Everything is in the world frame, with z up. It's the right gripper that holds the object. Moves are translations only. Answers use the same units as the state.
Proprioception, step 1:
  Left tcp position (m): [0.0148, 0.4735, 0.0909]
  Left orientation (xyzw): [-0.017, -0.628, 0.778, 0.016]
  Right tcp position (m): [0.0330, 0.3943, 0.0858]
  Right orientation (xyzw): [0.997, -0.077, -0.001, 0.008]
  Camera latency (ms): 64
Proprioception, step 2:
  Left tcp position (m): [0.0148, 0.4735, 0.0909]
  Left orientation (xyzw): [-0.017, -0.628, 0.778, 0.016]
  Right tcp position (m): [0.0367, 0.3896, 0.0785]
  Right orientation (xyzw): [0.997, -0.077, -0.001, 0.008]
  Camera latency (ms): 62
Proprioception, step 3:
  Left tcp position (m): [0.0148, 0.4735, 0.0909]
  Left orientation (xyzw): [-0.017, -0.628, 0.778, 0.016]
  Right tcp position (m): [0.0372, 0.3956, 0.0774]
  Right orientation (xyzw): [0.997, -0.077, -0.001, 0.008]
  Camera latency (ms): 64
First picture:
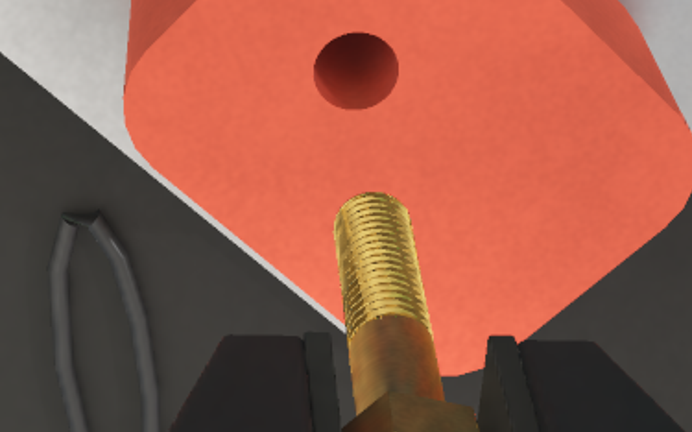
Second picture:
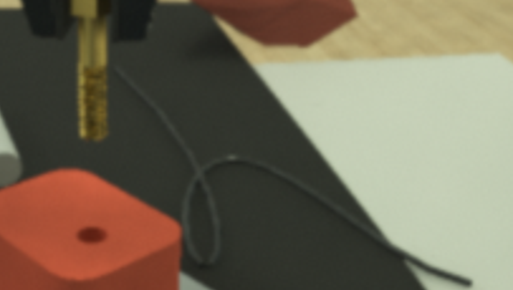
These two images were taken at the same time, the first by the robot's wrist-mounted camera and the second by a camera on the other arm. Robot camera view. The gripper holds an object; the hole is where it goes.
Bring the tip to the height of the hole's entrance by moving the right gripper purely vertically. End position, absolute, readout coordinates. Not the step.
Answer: [0.0372, 0.3956, 0.0515]
